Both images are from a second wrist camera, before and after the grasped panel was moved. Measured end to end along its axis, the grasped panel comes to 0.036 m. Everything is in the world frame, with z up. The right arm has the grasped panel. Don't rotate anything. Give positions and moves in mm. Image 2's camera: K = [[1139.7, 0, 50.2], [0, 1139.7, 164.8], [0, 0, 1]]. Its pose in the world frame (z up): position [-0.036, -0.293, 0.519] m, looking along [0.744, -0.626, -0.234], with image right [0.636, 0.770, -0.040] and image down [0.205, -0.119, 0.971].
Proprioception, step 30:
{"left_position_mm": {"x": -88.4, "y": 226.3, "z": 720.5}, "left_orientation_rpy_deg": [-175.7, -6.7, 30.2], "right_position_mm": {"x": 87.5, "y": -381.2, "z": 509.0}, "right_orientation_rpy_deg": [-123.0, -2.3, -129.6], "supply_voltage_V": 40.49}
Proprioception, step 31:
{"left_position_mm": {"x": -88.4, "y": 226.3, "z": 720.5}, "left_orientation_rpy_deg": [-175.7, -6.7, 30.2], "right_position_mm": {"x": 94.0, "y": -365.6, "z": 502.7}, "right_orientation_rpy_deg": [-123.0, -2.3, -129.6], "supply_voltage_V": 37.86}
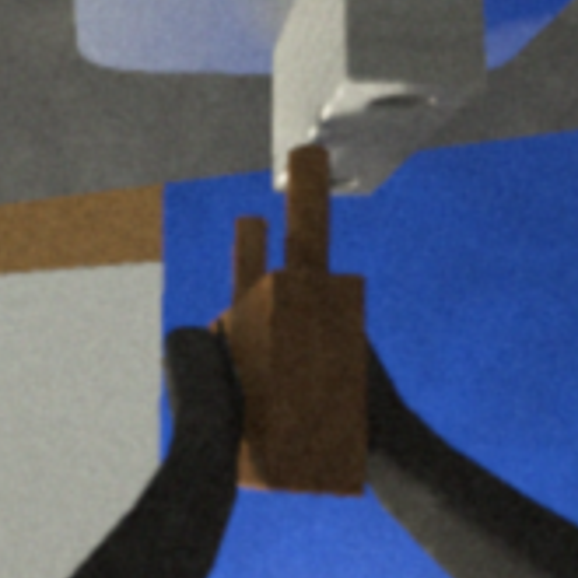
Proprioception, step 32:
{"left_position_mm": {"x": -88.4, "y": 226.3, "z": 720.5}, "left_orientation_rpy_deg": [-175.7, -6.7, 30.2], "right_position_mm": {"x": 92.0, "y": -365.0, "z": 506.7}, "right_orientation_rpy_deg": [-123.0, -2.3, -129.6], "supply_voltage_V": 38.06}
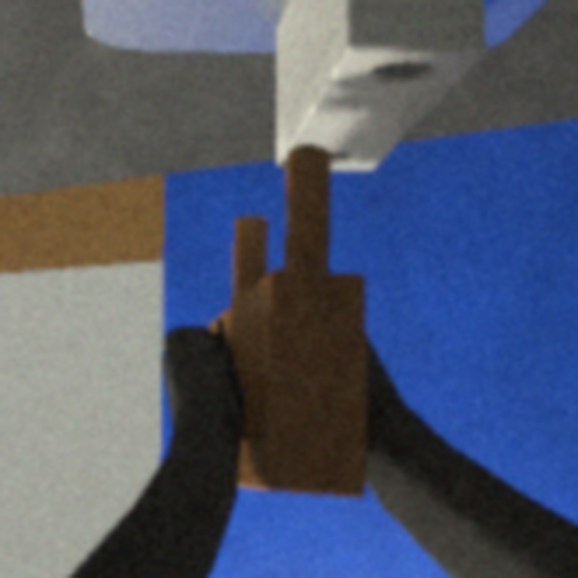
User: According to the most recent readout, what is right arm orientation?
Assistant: [-123.0, -2.3, -129.6]
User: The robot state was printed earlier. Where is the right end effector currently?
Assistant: {"x": 92.0, "y": -365.0, "z": 506.7}
